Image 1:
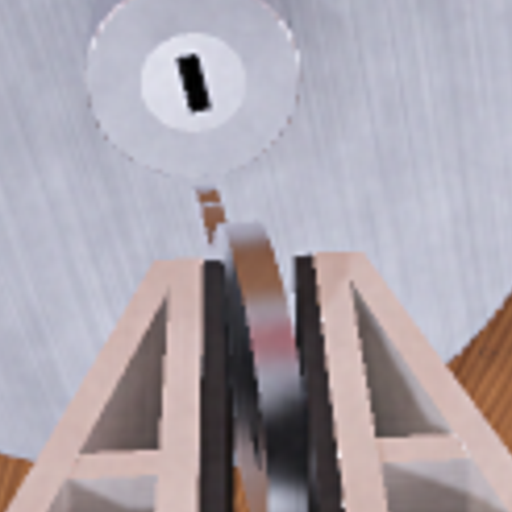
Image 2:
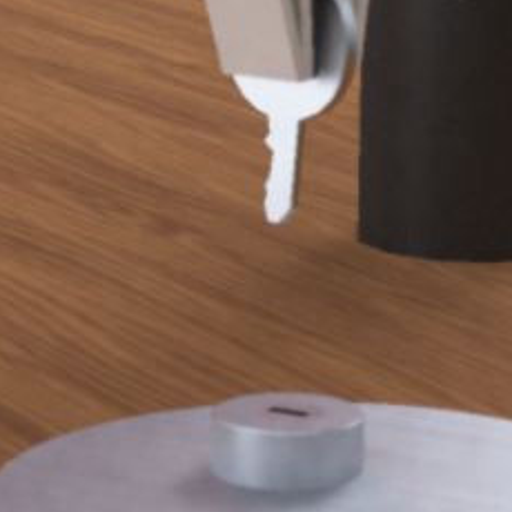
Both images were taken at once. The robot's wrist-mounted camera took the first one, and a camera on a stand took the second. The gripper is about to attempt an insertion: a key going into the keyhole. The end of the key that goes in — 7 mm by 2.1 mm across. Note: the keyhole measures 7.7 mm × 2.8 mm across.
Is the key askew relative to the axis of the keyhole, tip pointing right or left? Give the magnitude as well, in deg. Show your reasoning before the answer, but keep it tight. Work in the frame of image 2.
Tip at [276, 221]
20 mm back along its center line: [286, 107]
If it were straight, that would be at [278, 107]
The difference has a component of 8.7 px right
At about 5.9 px/mm, that's 8.7 / 5.9 = 1.5 mm
Its tail end leans asin(1.5 / 20) = 4° that way, so its tip points left
=> Left, 4 degrees
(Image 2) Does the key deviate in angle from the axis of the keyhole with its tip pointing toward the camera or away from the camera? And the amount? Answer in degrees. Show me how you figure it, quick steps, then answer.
If it were straight, the key would be seen about 78° from end-on
It's seen about 81° from end-on
Its tail end leans 81 - 78 = 3° away from the camera, so its tip points toward the camera
=> Toward, 3 degrees
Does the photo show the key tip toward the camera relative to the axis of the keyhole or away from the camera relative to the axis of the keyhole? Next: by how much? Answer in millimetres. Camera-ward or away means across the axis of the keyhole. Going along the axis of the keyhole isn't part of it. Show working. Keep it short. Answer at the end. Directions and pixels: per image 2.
Image 2: tip at [276, 221], keyhole at [288, 412]
Image 1: tip at [204, 194], keyhole at [193, 83]
Let g be the gap along the axis, d the offset away from image 2's camera, and s the offset to the right in image 2
s ≈ -2.5 mm
In image 2 it looks 33.1 mm out along the axis: 0.96 g + 0.27 d = 33.1
In image 1 it looks -0.4 mm across the axis (right is positive): 0.8 d + 0.6 s = -0.4
Solving: g = 34.1 mm, d = 1.4 mm
=> Away, 1.4 mm
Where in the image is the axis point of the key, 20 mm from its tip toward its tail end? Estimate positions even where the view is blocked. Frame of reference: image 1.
[236, 306]
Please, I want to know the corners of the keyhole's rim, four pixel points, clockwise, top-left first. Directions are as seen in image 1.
[175, 57], [197, 52], [212, 108], [190, 113]
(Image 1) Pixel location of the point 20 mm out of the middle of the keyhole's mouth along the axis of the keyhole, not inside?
[203, 156]
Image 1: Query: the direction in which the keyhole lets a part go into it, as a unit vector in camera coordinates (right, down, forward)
[-0.12, -0.56, 0.82]
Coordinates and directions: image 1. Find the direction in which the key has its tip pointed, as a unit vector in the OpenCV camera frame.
[-0.20, -0.57, 0.79]
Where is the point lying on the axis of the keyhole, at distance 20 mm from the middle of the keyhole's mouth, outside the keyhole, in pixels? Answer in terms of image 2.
[290, 301]
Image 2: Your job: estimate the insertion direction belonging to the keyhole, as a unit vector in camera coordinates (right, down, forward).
[-0.06, 0.96, 0.27]
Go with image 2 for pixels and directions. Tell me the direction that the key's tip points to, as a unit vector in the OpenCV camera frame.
[-0.13, 0.97, 0.21]
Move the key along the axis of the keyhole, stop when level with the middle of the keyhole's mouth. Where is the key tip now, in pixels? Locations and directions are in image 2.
[273, 409]
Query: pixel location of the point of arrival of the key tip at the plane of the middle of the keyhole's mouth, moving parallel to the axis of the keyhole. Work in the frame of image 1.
[187, 62]
